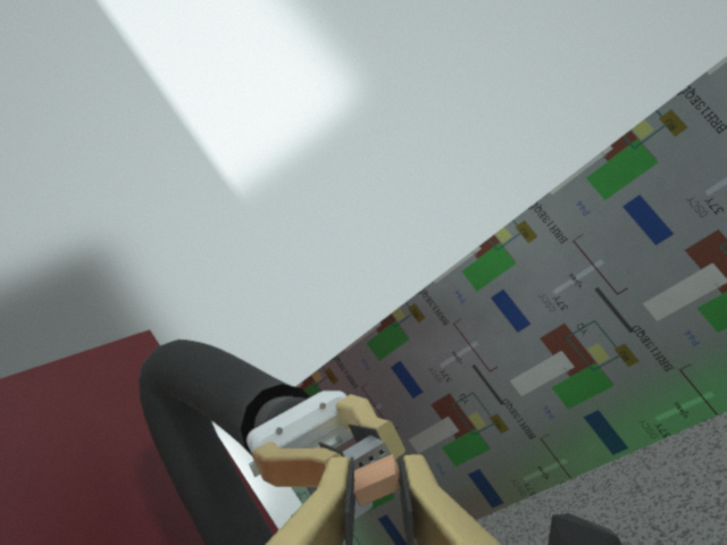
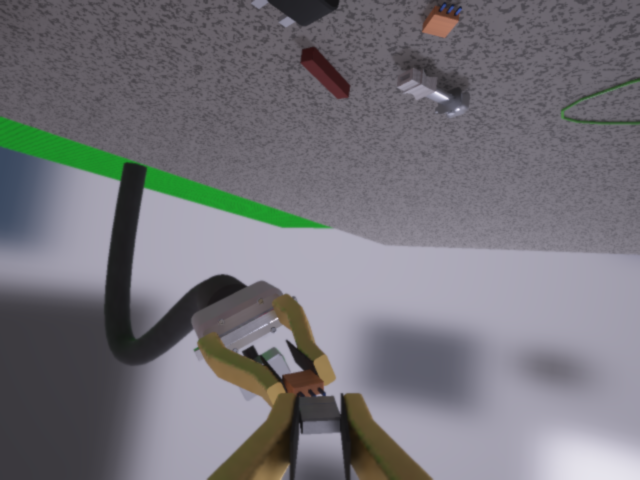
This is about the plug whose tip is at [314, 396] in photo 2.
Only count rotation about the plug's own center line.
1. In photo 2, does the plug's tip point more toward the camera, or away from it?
Toward

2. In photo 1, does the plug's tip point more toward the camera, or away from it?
Away

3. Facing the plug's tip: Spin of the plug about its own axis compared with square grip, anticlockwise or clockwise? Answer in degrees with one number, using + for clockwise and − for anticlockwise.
22

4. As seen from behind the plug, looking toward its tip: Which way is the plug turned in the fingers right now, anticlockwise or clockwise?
Anticlockwise
